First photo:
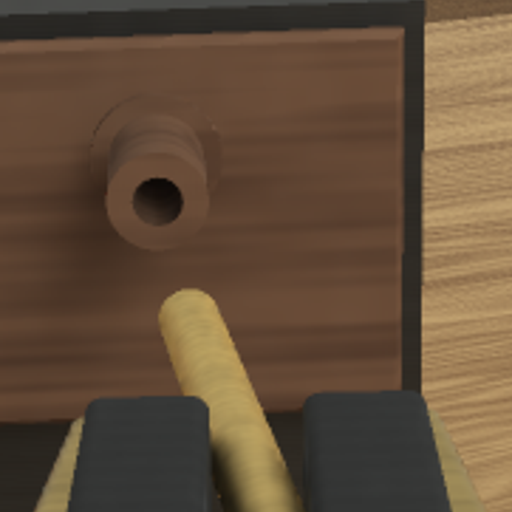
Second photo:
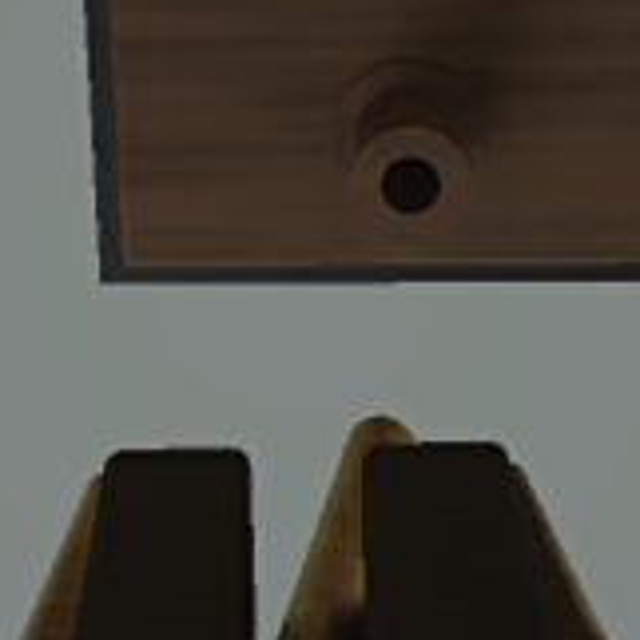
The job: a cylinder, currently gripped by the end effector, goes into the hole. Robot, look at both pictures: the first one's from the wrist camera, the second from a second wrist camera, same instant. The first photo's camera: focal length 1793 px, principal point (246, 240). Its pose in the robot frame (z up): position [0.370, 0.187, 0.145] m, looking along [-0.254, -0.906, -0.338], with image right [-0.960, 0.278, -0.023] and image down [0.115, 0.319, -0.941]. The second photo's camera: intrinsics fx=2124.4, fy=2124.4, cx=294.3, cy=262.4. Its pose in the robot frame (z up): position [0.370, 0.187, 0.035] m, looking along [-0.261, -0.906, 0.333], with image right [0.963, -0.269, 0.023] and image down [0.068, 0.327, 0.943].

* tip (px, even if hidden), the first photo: (187, 315)
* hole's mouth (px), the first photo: (157, 201)
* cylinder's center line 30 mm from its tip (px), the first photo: (258, 498)
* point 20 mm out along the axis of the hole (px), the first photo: (160, 272)
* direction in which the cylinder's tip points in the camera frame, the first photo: [-0.18, -0.34, 0.93]
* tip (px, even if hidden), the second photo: (382, 445)
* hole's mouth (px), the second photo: (410, 185)
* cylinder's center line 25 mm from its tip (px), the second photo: (324, 629)
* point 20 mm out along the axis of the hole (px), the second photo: (411, 265)
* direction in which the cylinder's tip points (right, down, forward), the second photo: [0.17, -0.33, 0.93]
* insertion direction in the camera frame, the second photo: [0.05, -0.33, 0.94]
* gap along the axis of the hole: 42 mm
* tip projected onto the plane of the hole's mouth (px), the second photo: (386, 239)
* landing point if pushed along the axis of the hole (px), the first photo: (176, 155)
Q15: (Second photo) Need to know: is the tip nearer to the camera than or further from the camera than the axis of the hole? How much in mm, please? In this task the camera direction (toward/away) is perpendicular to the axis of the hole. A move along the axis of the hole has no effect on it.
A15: further, 5 mm
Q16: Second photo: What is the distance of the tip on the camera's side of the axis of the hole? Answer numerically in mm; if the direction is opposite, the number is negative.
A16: -5
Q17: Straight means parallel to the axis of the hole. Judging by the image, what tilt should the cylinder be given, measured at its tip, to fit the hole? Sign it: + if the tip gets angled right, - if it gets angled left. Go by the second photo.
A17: -7°
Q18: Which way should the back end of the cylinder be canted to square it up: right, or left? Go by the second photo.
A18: It should be canted right.
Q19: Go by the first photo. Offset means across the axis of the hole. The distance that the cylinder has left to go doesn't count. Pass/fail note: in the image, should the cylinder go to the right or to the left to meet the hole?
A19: To the left
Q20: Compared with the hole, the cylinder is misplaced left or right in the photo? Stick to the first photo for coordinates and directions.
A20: Right
